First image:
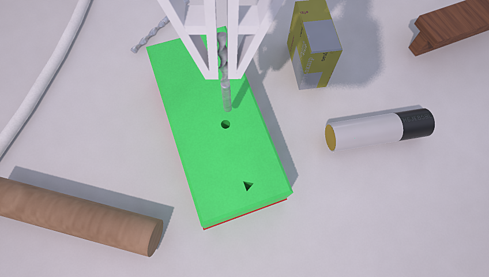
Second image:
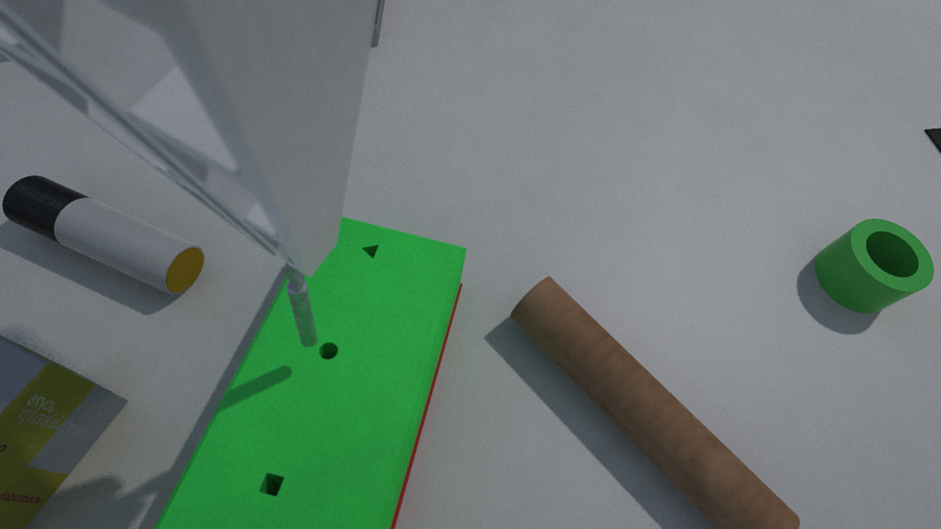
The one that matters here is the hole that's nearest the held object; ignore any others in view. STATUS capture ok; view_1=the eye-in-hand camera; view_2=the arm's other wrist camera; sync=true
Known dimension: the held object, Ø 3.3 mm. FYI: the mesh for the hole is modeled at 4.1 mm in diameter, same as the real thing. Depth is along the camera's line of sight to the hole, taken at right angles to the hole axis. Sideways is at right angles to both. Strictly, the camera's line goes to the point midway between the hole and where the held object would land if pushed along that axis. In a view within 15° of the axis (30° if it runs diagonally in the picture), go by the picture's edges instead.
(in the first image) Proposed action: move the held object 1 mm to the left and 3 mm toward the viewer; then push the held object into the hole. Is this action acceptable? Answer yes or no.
No. Swing the held object's tail end 2° to the right, pivoting on its leading end. Then make that move, and slide it straight in.
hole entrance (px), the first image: (225, 124)
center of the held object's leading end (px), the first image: (227, 108)
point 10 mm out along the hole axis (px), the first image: (225, 115)
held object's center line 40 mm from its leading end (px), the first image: (222, 54)
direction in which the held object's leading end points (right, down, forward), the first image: [-0.01, 0.30, 0.95]
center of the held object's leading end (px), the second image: (309, 340)
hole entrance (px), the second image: (328, 350)
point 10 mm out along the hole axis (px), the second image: (323, 330)
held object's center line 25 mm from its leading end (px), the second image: (294, 275)
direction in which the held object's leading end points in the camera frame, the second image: [-0.17, 0.55, 0.82]
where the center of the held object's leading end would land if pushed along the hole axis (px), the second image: (315, 359)
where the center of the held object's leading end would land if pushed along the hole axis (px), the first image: (227, 117)
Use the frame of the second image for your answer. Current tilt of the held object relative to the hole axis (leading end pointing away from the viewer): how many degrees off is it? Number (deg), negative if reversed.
1
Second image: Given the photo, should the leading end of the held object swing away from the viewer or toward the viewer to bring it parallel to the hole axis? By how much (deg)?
toward, 1°
